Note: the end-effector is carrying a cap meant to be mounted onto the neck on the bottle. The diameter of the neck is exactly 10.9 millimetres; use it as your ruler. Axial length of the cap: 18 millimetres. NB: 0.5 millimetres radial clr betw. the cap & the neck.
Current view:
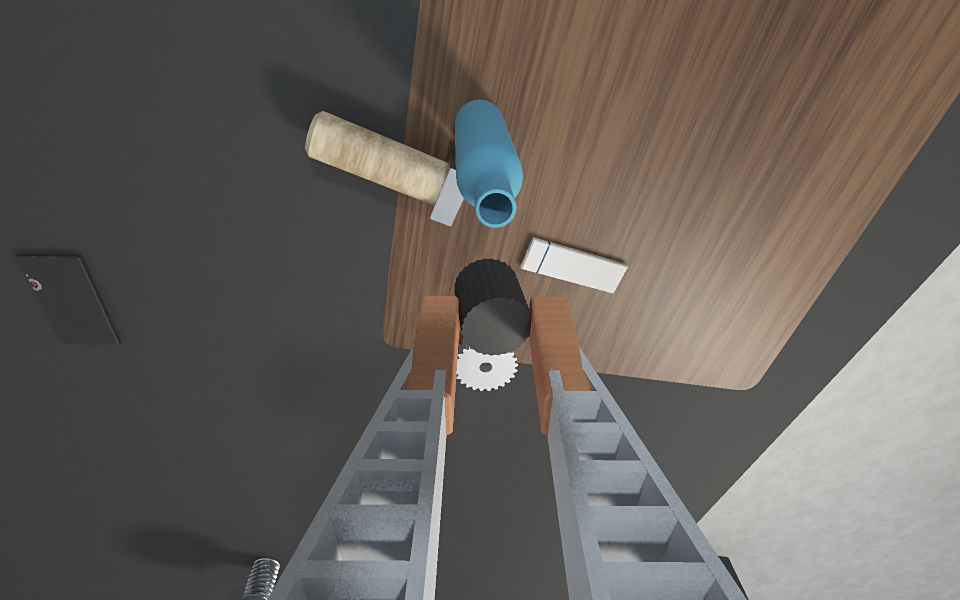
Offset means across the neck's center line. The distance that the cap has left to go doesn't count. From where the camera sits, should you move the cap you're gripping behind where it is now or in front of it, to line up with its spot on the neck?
In front
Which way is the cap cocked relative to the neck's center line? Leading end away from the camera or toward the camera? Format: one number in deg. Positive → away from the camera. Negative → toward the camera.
-1
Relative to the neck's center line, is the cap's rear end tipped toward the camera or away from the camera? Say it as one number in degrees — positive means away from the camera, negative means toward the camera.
1
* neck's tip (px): [495, 209]
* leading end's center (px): [486, 286]
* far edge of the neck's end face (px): [498, 227]
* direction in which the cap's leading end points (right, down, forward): [-0.14, -0.55, 0.82]
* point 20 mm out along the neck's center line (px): [502, 243]
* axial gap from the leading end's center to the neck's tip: 10 mm
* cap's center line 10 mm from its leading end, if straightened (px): [488, 307]
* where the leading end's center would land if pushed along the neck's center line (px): [483, 267]
